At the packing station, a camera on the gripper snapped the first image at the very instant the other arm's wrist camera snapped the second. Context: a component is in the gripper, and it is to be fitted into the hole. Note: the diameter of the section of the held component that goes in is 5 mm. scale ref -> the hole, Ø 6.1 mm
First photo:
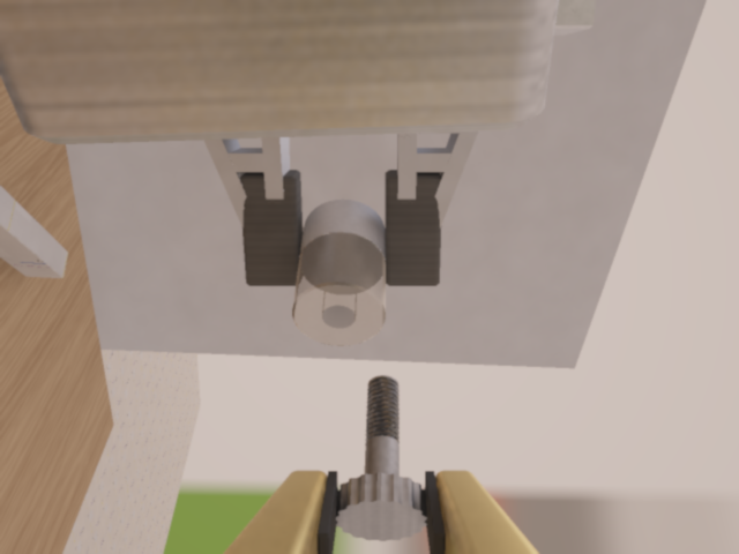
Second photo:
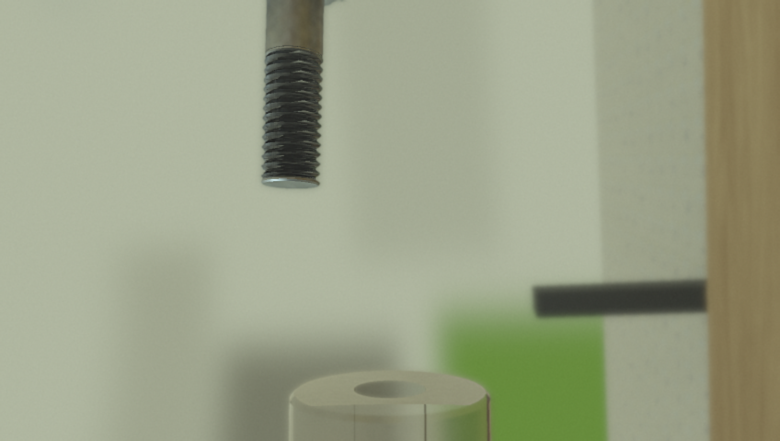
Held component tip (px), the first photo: [383, 384]
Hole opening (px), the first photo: [338, 317]
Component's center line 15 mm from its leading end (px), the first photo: [381, 473]
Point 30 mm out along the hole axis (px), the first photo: [328, 471]
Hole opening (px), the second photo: [389, 388]
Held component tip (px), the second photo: [290, 185]
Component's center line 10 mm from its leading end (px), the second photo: [293, 66]
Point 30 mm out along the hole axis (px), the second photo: [387, 42]
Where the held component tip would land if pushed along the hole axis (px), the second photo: [288, 397]
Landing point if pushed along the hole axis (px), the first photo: [383, 305]
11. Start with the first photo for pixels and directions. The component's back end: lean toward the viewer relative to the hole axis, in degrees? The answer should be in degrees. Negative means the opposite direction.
-1
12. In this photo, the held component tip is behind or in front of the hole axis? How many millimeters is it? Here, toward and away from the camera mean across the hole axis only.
In front, 3 mm
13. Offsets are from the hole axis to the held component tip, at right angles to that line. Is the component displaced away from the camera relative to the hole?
No
